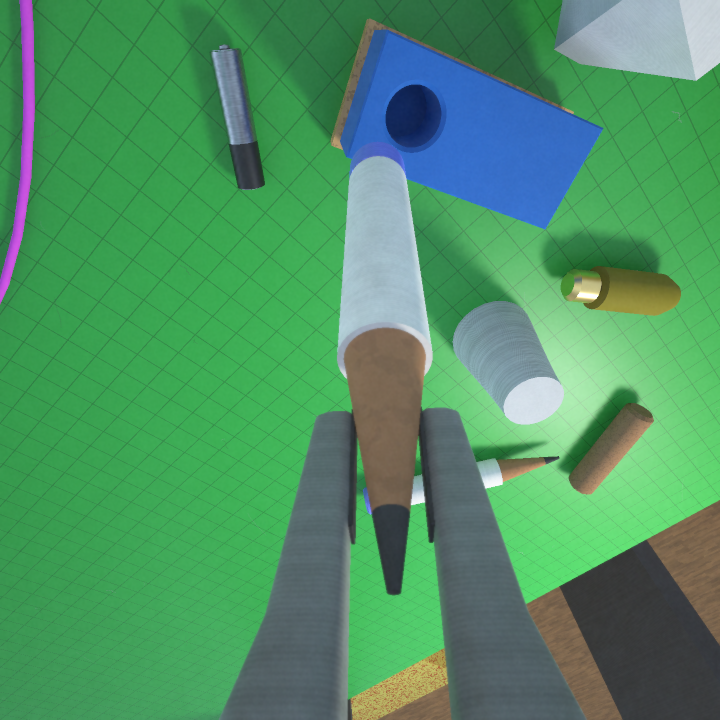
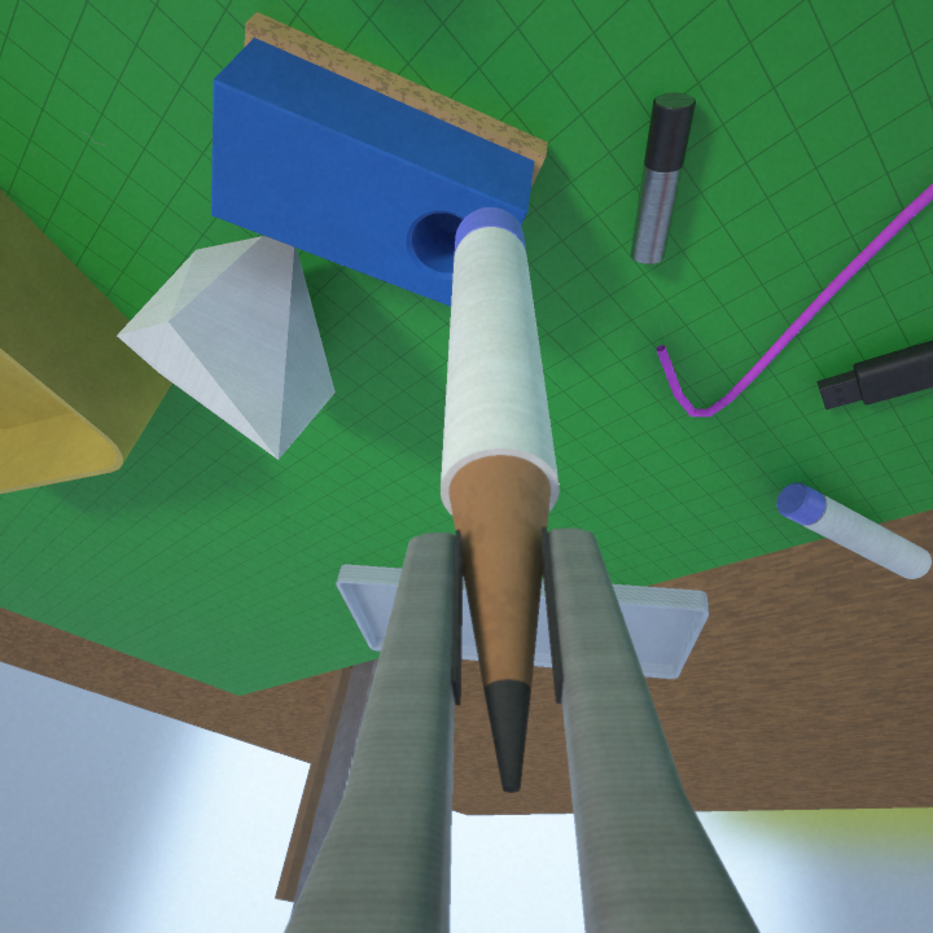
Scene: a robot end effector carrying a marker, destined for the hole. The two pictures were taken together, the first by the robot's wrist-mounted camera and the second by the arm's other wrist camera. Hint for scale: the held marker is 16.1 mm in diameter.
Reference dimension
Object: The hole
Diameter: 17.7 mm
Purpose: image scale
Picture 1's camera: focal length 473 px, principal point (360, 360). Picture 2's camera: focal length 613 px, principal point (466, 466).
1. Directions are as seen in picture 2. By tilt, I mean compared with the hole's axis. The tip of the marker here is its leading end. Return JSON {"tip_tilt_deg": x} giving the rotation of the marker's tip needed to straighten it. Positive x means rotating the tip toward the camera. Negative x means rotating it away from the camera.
{"tip_tilt_deg": 10}
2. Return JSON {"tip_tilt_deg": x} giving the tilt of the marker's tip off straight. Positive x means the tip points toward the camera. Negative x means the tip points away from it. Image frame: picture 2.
{"tip_tilt_deg": -10}
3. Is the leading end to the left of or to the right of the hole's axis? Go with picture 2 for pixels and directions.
Right
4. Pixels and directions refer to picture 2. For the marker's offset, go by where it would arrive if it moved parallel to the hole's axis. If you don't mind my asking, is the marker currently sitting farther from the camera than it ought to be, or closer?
closer
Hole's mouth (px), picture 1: (414, 117)
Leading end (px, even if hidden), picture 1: (377, 168)
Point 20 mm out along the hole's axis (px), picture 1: (429, 128)
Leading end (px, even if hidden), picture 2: (489, 240)
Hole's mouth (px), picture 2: (443, 247)
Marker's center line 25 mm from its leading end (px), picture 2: (491, 291)
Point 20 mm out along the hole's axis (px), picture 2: (431, 292)
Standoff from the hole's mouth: 14.2 mm
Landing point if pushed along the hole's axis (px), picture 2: (495, 208)
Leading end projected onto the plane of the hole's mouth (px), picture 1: (370, 158)
